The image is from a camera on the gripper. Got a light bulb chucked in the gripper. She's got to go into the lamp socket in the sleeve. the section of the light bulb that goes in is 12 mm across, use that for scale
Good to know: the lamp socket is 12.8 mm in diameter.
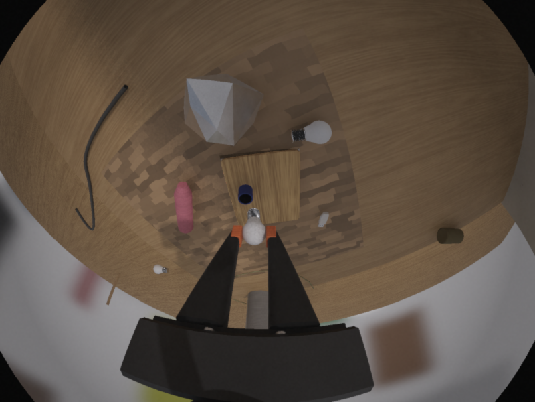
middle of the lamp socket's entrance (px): (245, 198)
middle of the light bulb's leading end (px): (253, 212)
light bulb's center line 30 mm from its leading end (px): (254, 236)
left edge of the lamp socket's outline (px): (239, 198)
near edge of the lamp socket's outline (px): (245, 193)
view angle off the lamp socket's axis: 39°
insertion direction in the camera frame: [-0.07, -0.67, 0.74]
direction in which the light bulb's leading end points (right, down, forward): [-0.06, -0.70, 0.72]
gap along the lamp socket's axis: 14 mm
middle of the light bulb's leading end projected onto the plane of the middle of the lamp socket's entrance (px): (253, 202)
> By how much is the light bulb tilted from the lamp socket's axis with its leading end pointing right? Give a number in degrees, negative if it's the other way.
+1
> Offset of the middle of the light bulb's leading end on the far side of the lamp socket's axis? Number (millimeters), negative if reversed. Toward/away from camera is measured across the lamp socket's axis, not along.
+5
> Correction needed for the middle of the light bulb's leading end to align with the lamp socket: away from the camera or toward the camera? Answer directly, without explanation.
toward
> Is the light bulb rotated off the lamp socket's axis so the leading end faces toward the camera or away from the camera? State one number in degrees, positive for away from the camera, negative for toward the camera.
-2
